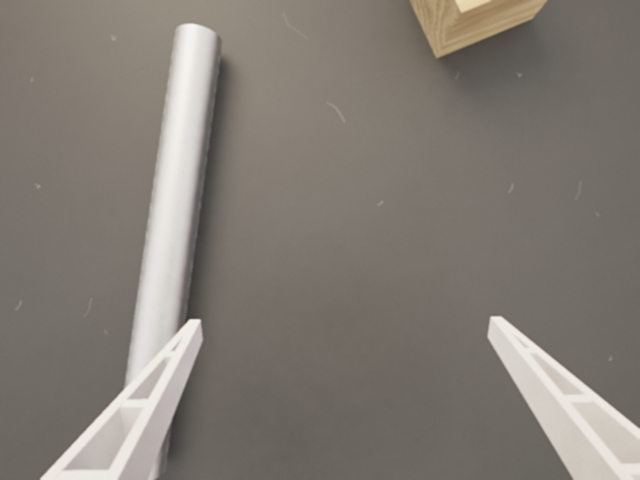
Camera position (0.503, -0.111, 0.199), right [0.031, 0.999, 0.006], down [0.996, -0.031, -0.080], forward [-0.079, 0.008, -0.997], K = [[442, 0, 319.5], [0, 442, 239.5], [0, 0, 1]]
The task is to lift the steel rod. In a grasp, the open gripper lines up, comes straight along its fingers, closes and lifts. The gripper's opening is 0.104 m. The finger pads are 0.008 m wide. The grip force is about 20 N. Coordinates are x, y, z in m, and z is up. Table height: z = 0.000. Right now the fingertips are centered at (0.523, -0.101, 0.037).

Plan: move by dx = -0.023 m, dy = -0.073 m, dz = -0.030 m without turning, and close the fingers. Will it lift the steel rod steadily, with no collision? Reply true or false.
true

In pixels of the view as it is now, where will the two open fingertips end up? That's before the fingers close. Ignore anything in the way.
(48, 272) and (291, 269)

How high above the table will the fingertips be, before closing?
0.008 m

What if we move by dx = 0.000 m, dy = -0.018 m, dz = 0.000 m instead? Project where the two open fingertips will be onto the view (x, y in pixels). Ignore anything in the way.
(152, 331) and (441, 328)
